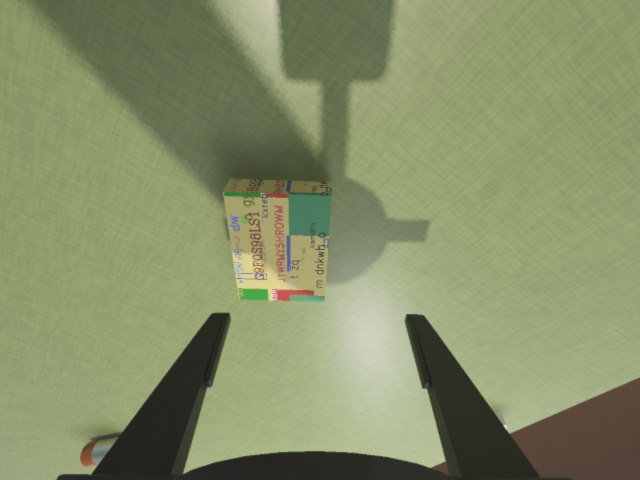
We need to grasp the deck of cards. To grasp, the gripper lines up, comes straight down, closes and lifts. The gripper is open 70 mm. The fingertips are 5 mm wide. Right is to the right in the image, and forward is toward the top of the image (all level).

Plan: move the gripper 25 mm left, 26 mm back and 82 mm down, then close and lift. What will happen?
It's held firmly, and lifts cleanly.

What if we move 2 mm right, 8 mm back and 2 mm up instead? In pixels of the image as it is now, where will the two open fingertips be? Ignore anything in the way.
[237, 331] and [407, 333]

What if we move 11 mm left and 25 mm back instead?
[214, 353] and [371, 354]

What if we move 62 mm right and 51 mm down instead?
[369, 241] and [501, 242]
